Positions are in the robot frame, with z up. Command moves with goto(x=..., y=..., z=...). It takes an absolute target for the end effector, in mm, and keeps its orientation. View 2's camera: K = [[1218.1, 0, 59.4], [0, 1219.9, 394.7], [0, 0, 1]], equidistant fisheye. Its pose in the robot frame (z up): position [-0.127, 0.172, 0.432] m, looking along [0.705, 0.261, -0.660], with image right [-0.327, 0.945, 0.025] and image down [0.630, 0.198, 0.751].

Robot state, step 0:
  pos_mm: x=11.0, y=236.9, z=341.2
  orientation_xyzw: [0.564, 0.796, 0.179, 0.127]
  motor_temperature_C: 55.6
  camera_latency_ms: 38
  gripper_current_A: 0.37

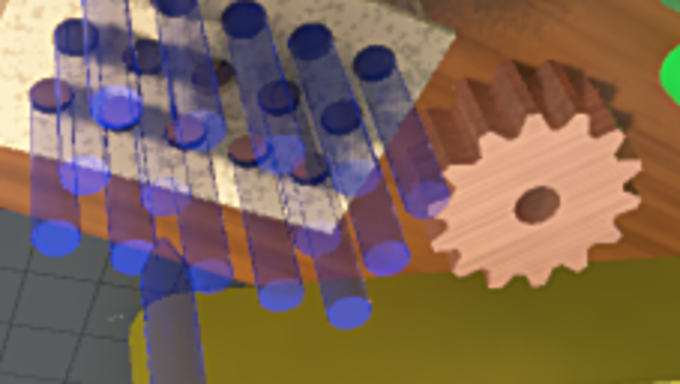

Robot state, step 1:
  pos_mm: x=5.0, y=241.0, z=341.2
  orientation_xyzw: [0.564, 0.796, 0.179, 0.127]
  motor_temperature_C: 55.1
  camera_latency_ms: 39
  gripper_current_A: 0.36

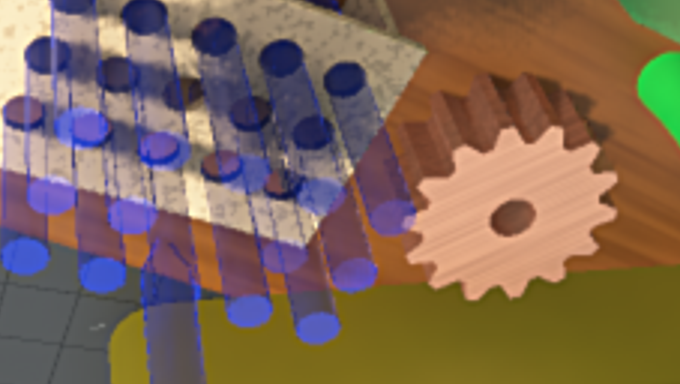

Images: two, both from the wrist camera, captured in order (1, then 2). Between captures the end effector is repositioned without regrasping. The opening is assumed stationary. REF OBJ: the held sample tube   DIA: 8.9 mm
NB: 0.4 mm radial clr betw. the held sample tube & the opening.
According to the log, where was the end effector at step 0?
x=11.0, y=236.9, z=341.2
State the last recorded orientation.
[0.564, 0.796, 0.179, 0.127]
